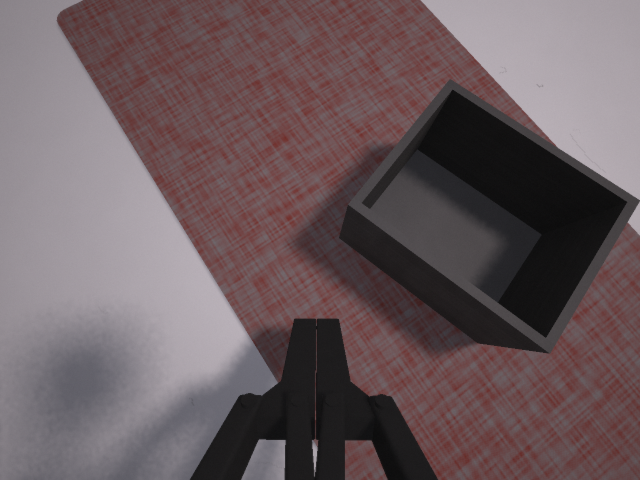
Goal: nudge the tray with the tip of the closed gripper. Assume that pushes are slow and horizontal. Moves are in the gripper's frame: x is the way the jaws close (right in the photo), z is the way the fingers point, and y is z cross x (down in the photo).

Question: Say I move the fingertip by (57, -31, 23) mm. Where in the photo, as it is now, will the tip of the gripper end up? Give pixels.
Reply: (439, 242)

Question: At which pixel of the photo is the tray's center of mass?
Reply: (460, 225)

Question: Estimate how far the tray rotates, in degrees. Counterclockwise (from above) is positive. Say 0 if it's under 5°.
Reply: 0

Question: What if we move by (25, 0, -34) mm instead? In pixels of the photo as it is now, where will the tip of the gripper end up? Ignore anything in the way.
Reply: (389, 391)

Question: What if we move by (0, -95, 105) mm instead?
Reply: (319, 93)
